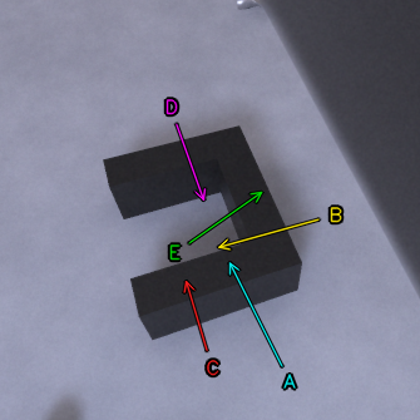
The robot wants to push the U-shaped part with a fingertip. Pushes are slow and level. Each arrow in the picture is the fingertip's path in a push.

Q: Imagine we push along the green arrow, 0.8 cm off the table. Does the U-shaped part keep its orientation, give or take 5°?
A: Yes.
